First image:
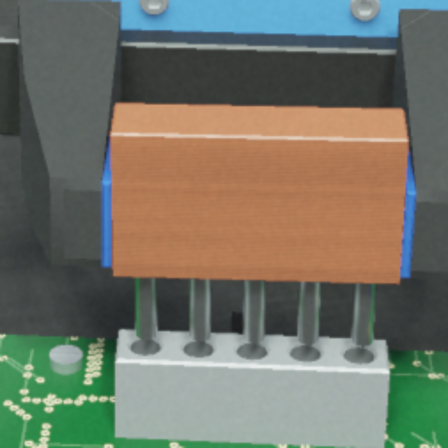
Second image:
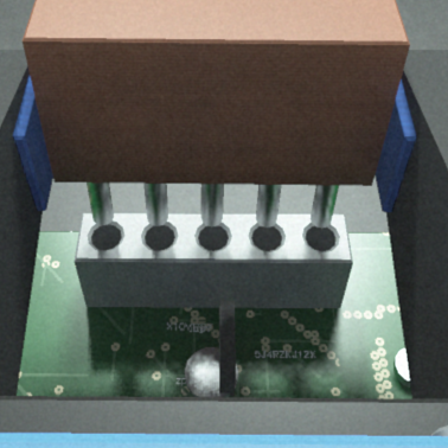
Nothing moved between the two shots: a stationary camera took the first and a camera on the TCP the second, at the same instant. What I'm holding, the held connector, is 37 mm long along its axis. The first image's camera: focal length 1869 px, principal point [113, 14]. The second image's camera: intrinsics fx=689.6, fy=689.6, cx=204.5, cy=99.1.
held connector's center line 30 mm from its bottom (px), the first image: [257, 163]
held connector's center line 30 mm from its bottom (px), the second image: [214, 62]
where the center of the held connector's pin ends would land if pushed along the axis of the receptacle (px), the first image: [253, 353]
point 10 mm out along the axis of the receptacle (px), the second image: [213, 195]
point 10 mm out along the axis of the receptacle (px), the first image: [254, 292]
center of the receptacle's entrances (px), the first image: [252, 349]
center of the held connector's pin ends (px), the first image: [253, 337]
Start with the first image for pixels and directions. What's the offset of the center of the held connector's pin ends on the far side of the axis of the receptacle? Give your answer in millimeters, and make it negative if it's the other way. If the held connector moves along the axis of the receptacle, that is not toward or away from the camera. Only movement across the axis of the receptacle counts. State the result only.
-1.2
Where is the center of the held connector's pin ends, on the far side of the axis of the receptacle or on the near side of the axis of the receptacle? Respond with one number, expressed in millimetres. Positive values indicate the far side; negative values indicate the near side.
-1.2
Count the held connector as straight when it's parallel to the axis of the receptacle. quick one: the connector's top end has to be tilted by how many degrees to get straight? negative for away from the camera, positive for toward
-2°
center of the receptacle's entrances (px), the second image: [213, 235]
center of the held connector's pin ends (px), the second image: [212, 217]
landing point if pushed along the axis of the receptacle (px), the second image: [212, 229]
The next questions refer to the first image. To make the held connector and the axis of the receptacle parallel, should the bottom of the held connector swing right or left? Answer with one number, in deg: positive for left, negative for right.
1
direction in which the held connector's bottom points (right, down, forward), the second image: [0.00, 0.72, 0.69]
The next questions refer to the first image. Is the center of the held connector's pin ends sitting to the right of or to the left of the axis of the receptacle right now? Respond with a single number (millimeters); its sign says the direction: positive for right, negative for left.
0.2
